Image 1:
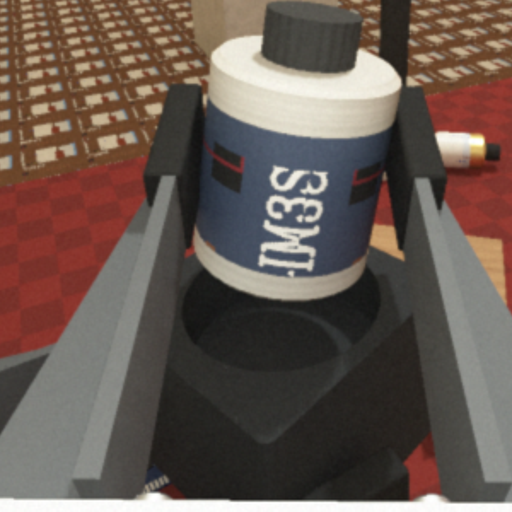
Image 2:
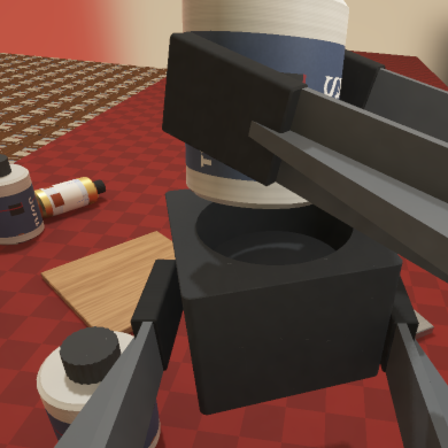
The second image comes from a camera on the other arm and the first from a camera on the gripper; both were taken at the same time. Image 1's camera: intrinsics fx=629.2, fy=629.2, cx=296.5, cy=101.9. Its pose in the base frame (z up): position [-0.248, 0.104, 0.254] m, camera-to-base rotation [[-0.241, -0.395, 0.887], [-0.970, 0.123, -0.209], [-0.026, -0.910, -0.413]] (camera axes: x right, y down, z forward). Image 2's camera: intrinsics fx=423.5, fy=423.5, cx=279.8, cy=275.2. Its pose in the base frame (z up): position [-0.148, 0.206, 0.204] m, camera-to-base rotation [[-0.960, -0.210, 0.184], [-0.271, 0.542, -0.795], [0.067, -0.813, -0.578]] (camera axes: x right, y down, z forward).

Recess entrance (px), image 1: [281, 295]
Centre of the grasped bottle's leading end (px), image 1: [279, 251]
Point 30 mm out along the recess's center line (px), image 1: [272, 200]
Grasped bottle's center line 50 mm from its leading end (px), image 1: [304, 81]
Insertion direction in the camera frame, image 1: [0.07, 0.92, 0.38]
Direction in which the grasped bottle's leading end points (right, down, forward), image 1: [-0.14, 0.94, 0.33]
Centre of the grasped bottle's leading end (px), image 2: [257, 190]
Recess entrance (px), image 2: [274, 220]
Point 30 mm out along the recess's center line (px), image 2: [275, 133]
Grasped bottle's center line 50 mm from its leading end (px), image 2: [265, 20]
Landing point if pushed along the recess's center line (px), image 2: [258, 215]
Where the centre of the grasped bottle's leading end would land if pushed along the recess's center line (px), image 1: [282, 279]
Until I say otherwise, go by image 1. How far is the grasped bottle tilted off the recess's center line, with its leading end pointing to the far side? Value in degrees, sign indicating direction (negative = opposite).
-2.0
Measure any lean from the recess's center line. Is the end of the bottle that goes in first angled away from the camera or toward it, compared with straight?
toward
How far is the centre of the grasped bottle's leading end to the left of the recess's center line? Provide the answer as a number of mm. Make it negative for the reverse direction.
-1
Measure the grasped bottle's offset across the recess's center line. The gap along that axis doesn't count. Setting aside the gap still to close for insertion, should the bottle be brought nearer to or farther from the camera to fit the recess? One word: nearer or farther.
nearer
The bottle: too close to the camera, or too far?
Too far
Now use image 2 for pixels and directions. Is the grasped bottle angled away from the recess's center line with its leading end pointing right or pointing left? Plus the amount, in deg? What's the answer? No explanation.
Left, 3.5°
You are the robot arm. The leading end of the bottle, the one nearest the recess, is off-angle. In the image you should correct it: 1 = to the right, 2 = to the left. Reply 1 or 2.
1
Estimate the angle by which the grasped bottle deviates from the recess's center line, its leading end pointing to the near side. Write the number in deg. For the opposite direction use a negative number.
11.5
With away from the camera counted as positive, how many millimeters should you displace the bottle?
-4 mm
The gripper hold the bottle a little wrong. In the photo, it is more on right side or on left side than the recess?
Left side
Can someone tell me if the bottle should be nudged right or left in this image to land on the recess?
It should be nudged right.
